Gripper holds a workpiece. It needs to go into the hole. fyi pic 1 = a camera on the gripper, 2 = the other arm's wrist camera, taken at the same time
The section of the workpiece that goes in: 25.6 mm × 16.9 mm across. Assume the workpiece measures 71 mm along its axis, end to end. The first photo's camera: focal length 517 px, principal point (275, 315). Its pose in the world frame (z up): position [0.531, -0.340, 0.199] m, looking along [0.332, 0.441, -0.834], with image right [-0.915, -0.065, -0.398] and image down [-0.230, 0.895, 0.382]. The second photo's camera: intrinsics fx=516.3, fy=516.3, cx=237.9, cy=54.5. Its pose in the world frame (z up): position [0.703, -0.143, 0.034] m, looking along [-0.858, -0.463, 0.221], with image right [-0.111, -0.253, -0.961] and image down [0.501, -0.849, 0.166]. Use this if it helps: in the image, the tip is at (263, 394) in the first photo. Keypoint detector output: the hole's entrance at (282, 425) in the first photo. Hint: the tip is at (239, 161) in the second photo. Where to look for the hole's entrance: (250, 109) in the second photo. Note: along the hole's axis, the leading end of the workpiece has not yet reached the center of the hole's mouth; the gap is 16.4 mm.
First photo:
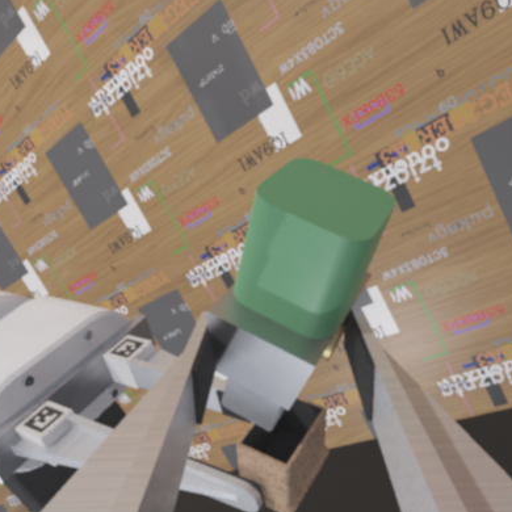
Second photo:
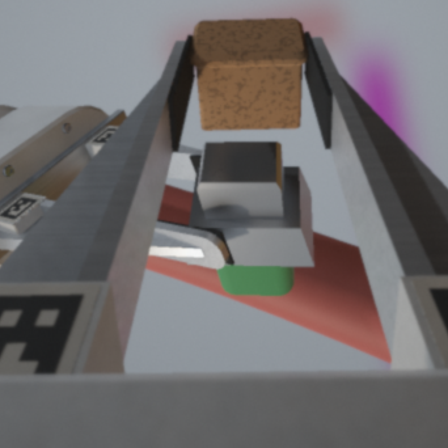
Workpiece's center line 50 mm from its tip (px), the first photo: (305, 268)
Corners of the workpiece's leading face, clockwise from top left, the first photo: (258, 361), (299, 382), (268, 431), (224, 406)
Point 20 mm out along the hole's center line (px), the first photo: (281, 383)
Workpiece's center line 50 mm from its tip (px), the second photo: (253, 236)
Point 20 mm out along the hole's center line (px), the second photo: (251, 160)
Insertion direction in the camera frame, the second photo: [-0.03, -0.86, -0.50]
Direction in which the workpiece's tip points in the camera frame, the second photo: [-0.11, -0.71, -0.69]
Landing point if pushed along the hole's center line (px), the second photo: (237, 119)
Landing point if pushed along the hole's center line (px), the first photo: (265, 428)
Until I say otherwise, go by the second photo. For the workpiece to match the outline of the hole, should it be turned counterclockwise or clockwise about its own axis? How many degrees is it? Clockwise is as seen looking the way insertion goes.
Clockwise, 4 deg
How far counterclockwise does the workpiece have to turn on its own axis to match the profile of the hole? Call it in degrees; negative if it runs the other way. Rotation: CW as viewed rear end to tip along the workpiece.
-4
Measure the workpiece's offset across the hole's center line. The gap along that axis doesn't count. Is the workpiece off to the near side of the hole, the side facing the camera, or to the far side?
near
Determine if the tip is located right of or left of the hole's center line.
Left
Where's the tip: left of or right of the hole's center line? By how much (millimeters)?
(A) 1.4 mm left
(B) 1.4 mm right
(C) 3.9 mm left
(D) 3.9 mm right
C
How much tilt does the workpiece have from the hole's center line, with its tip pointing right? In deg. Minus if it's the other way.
-4
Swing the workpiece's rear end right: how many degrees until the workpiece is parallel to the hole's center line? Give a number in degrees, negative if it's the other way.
-4
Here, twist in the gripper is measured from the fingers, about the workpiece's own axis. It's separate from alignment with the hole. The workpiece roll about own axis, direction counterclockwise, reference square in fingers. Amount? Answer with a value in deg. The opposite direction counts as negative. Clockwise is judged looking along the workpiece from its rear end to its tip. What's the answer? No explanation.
-26
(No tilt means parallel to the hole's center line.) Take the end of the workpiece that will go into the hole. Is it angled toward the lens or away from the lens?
Toward the lens
